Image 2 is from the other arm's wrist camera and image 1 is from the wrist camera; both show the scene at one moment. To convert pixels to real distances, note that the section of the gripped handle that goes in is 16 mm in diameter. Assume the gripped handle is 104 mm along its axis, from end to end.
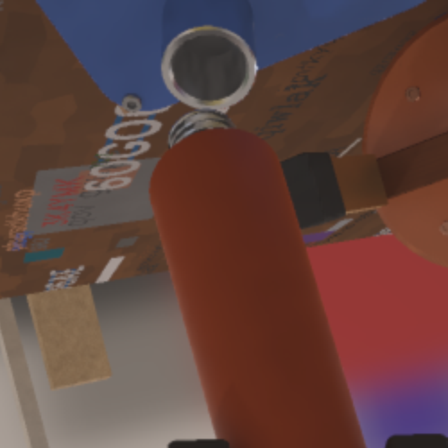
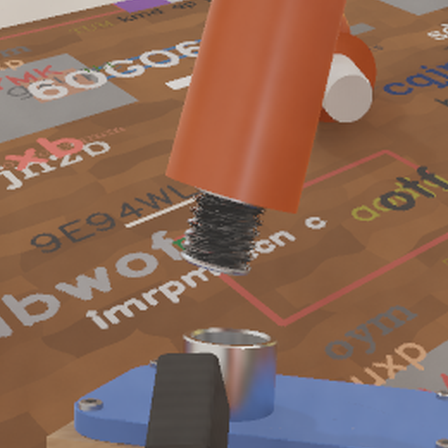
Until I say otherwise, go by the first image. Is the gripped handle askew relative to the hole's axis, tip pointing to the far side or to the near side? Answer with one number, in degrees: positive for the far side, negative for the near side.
6
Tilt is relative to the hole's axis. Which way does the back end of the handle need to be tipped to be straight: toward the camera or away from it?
The back end needs to be tipped away from the camera.
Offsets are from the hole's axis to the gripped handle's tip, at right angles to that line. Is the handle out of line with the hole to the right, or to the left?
left
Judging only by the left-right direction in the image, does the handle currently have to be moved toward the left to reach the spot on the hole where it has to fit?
No
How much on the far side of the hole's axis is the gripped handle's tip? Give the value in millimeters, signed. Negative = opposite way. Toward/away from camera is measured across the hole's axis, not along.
4
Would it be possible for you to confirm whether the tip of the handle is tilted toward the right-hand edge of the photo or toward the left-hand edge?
It is tilted toward the left-hand edge.
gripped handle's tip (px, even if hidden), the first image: [202, 139]
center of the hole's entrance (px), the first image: [209, 71]
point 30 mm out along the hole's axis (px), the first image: [211, 171]
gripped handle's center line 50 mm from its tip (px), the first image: [251, 309]
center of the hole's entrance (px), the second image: [231, 336]
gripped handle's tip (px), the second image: [214, 265]
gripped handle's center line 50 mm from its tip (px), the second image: [274, 27]
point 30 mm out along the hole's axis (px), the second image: [237, 200]
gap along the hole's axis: 16 mm
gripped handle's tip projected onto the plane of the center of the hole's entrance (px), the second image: [211, 337]
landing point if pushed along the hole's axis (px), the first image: [201, 88]
